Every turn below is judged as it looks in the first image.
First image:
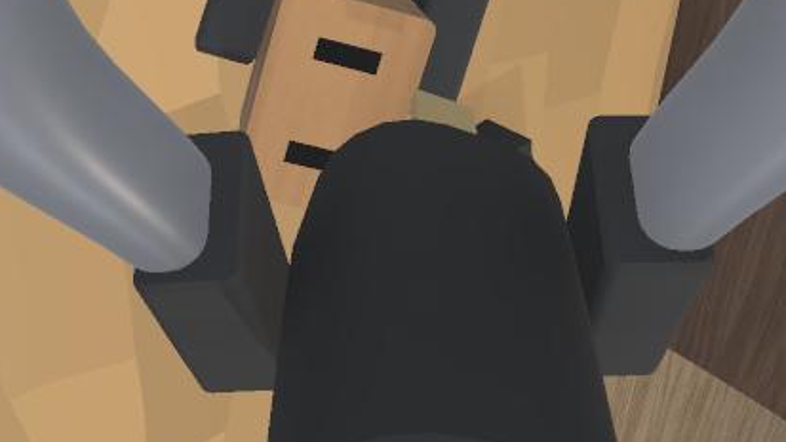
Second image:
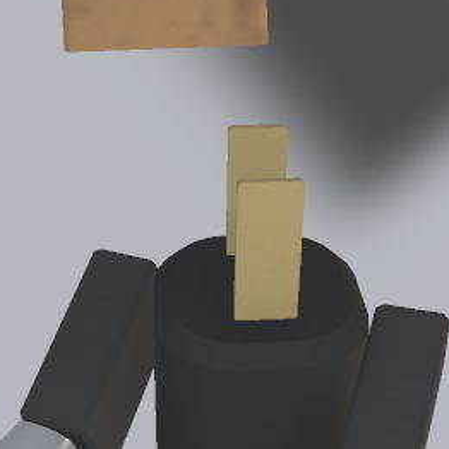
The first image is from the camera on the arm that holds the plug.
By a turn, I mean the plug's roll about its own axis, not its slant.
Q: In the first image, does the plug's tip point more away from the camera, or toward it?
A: Away
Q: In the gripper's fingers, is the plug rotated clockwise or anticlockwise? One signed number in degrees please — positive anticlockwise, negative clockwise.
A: -23
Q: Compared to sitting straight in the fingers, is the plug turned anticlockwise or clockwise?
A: Clockwise
